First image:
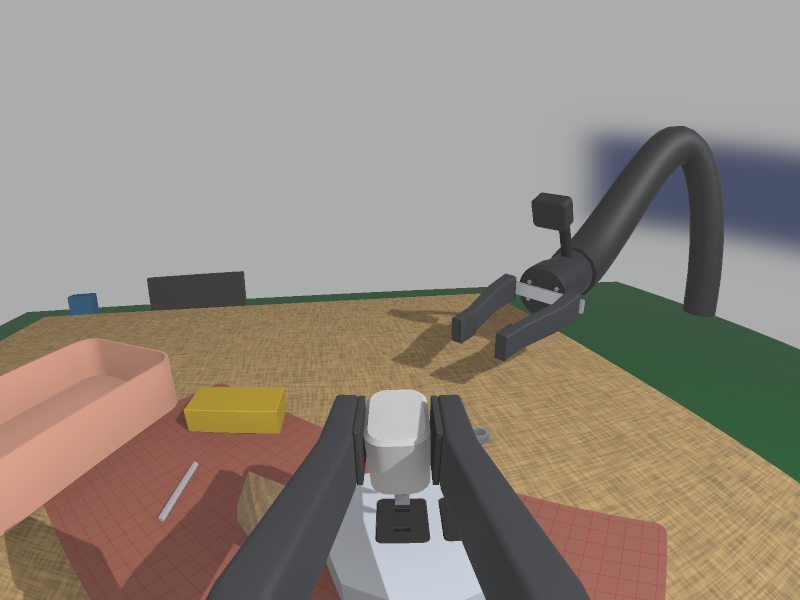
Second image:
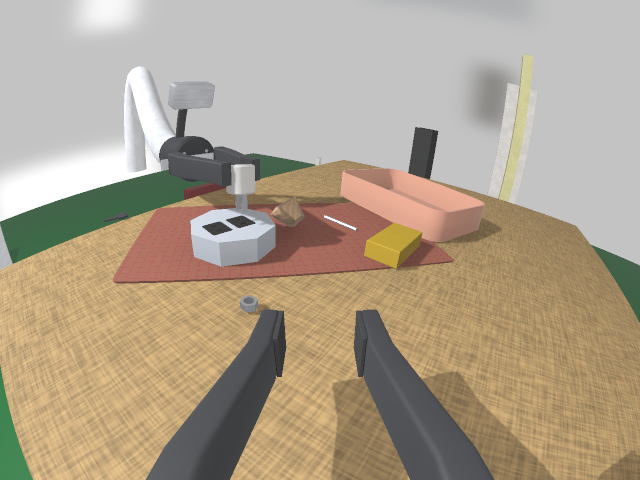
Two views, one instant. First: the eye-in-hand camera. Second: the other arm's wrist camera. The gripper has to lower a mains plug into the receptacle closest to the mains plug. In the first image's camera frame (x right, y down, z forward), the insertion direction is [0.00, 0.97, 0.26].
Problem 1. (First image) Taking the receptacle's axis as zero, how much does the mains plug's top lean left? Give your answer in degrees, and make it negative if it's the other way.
3
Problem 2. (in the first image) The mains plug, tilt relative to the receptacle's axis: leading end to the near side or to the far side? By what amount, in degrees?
far side, 9 degrees
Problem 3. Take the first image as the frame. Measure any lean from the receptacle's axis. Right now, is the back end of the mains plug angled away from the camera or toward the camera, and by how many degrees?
Toward the camera, 9 degrees
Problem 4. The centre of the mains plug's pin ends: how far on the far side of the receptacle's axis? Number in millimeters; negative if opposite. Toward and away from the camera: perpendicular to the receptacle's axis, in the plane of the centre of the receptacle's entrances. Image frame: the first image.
3
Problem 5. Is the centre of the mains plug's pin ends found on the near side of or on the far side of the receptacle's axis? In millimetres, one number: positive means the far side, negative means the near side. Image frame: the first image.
3
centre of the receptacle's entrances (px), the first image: (402, 519)
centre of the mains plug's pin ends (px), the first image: (402, 493)
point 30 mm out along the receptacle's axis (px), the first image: (402, 471)
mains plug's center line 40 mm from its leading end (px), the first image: (397, 428)
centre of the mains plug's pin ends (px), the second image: (241, 209)
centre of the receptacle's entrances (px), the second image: (240, 221)
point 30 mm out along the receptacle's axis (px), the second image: (240, 195)
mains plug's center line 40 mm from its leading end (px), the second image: (240, 172)
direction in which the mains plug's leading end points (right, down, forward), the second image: [-0.01, 0.95, 0.30]
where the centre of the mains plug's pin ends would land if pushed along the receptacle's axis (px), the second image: (242, 222)
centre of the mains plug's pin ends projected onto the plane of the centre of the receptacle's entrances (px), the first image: (402, 514)
